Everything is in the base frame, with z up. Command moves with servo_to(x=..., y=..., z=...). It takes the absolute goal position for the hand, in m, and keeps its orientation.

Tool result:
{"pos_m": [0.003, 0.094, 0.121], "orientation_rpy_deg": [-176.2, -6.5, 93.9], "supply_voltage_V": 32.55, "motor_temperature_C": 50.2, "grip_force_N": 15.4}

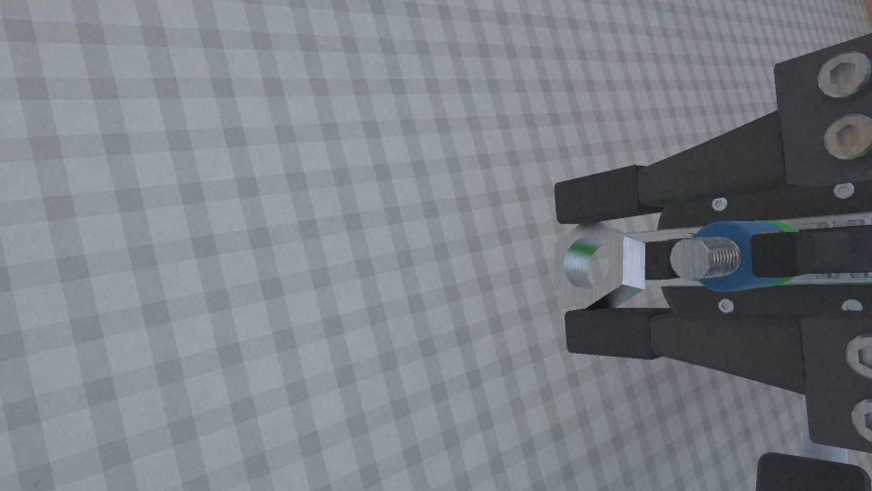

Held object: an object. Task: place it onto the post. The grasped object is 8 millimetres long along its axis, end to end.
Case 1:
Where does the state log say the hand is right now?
[0.003, 0.094, 0.121]
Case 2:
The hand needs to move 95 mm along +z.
servo_to(x=0.003, y=0.094, z=0.216)
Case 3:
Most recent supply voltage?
32.55 V
